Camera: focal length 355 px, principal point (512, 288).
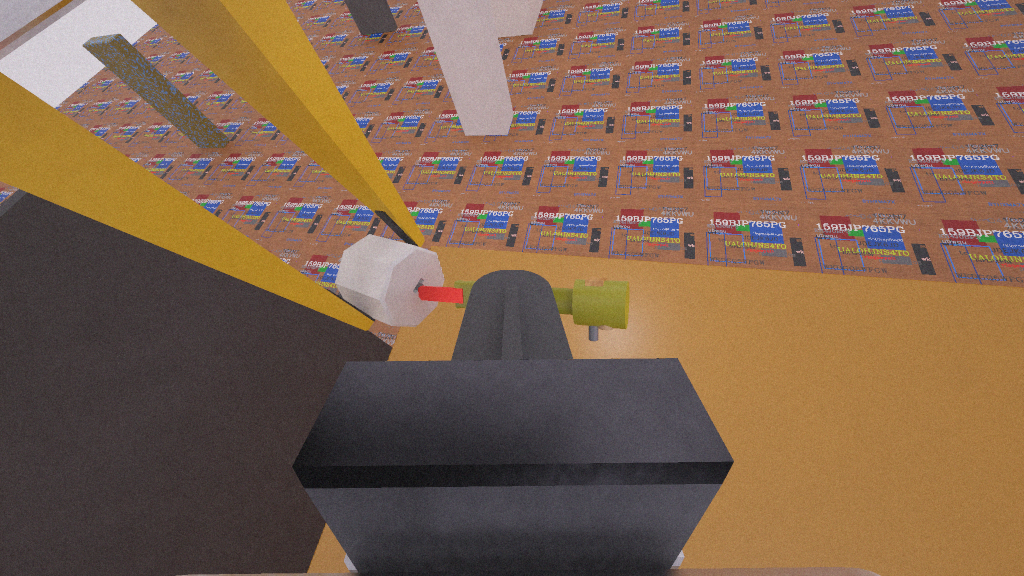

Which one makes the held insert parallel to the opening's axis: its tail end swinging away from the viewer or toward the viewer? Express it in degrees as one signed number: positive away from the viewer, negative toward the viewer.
-1
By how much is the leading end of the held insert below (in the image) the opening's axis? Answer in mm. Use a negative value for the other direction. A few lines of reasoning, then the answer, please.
Leading end at (421, 291), opening at (421, 288)
Gap along the axis ≈ 0.4 mm
Pushed straight in, it lands at (420, 291)
Its miss has a component of 3.4 px toward the bottom of the picture
Scale that way ≈ 3.04 px/mm
Offset = 3.4 / 3.04 = 1.1 mm
Answer: 1.1
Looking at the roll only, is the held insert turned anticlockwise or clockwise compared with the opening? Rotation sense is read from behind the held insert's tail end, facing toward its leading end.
Anticlockwise
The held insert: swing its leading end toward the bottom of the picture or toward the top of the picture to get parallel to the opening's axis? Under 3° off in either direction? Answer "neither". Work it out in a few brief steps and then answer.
Leading end at (421, 291)
50 mm back along its center line: (568, 301)
If it were straight, that would be at (559, 337)
The difference has a component of 37.6 px toward the top of the picture
At about 3.74 px/mm, that's 37.6 / 3.74 = 10.1 mm
Its tail end leans asin(10.1 / 50) = 12° that way, so its leading end points toward the bottom of the picture
Answer: Up
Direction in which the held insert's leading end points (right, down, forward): [-0.91, -0.05, 0.42]
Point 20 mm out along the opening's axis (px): (469, 303)
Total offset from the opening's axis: 1.1 mm
